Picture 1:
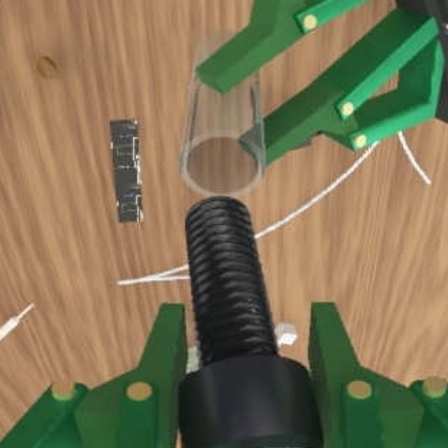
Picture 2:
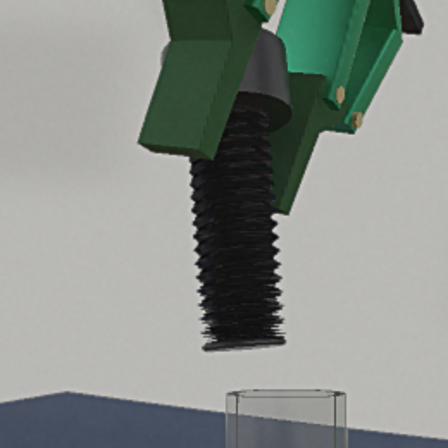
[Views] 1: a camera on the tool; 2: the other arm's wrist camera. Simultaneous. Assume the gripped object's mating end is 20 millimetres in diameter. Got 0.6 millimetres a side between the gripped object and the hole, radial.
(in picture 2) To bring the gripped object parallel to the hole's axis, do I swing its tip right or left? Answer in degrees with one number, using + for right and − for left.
-5
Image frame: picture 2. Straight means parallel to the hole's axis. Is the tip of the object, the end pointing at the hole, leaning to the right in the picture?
Yes
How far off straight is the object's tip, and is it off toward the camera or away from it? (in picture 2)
6°, away from the camera
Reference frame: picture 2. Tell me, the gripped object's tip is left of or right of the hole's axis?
Left
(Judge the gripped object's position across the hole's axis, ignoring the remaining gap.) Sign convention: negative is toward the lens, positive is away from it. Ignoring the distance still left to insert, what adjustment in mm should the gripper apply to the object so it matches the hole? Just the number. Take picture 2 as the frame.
-6
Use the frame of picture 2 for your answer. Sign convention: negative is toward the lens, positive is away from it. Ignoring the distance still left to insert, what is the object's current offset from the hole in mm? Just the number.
6
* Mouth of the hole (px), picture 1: [222, 166]
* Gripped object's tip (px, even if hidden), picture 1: [217, 218]
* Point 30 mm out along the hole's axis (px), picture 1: [219, 240]
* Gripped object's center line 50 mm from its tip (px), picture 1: [240, 369]
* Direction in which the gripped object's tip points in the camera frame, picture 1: [-0.13, -0.72, 0.68]
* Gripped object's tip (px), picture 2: [244, 348]
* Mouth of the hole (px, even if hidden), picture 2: [286, 394]
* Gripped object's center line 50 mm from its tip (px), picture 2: [228, 138]
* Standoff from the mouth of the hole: 11 mm
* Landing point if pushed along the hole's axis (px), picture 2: [244, 396]
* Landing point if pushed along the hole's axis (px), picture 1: [218, 194]
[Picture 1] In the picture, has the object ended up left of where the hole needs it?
Yes
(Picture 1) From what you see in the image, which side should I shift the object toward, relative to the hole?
The right
